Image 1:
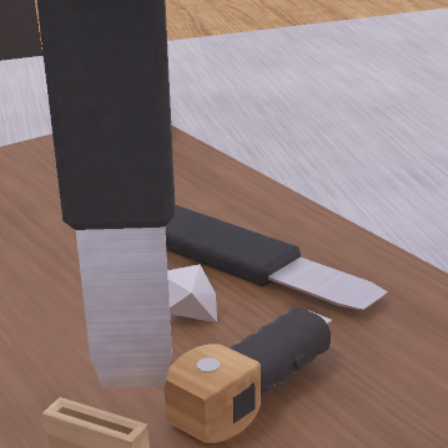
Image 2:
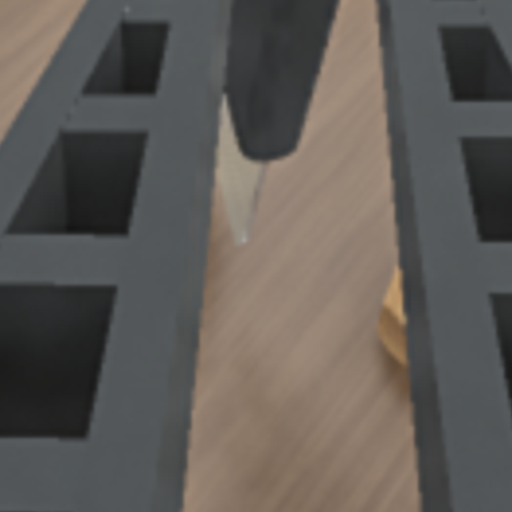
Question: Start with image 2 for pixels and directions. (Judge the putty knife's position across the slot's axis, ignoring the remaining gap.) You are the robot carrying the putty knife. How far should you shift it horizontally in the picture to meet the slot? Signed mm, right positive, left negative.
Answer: -8.3 mm
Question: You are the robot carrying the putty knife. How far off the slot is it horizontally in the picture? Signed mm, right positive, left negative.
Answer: +8.3 mm
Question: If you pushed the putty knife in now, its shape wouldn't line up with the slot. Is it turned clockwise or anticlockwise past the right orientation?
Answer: It's turned anticlockwise past it.
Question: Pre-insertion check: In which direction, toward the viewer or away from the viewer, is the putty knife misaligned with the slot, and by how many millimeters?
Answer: Toward the viewer, 7.4 mm
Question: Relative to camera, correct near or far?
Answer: Far
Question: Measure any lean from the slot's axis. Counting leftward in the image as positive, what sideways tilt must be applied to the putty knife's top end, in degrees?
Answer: 6°
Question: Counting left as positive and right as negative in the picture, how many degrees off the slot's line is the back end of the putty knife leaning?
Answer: -6°
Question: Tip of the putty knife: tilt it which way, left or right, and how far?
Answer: 6° to the right
